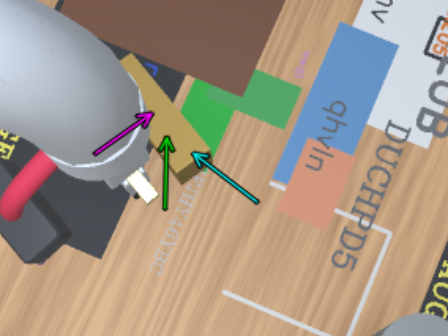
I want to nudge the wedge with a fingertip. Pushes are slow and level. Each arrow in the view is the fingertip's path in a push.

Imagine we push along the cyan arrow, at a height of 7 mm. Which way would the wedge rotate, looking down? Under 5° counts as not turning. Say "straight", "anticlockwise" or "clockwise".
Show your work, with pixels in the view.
The push goes from (257, 201) to (193, 153).
In the view, it goes mostly left.
The center of mass is at (166, 129).
The push's line passes through the center of mass.
Pushing left, through the center of mass, slides it with almost no turn.
Answer: straight
